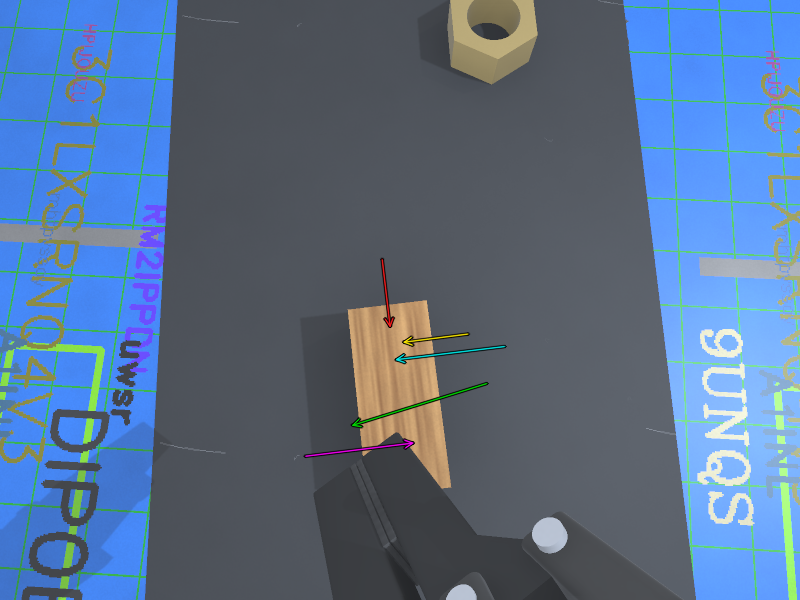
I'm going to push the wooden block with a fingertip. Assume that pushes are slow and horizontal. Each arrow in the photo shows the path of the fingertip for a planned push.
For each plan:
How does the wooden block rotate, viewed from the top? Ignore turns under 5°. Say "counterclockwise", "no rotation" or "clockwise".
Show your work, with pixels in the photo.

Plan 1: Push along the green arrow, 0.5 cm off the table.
Center of mass: [398, 396]
Path: [486, 383] to [352, 425]
Looking along the push, its line passes 0.6 cm left of the center of mass.
Pushing on the left turns it clockwise.
Answer: clockwise
